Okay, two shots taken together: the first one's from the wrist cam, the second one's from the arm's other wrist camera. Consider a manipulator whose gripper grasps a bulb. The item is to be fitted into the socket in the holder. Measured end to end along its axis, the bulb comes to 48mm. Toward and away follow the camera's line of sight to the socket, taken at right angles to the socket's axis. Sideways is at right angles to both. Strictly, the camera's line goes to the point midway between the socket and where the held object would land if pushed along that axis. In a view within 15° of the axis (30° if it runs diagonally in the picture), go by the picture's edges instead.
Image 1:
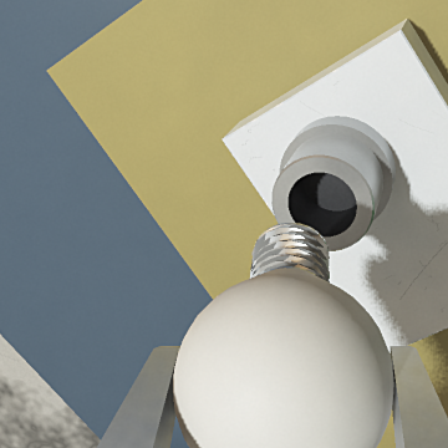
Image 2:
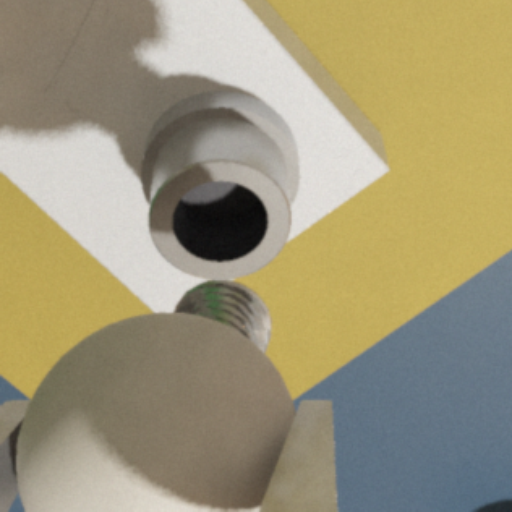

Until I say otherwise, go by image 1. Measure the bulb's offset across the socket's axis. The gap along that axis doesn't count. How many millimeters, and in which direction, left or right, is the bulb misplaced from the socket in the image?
1 mm, left

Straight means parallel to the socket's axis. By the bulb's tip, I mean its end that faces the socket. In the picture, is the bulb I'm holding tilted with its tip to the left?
Yes

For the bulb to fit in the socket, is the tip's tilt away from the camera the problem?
No

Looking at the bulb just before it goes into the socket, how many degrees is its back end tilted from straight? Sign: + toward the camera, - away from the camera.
-3°

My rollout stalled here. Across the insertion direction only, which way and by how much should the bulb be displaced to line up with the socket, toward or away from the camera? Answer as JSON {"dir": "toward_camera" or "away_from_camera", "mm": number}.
{"dir": "away_from_camera", "mm": 1}
